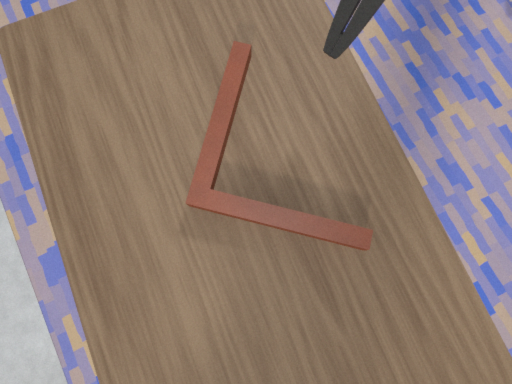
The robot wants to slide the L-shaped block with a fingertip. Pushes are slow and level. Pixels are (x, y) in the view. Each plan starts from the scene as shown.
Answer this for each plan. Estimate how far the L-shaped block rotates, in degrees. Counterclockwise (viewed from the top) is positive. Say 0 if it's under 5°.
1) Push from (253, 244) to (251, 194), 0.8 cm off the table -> 0
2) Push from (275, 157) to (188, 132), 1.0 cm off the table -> 7
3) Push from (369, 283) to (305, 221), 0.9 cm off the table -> 12
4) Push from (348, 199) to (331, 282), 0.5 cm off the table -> -22
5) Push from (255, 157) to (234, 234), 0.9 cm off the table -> 0
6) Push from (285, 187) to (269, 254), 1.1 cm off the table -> -16
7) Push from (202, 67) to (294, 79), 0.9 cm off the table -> -30
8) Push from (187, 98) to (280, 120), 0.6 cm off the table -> -33
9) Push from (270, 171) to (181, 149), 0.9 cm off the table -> 0
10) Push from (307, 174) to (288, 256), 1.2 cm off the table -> -19
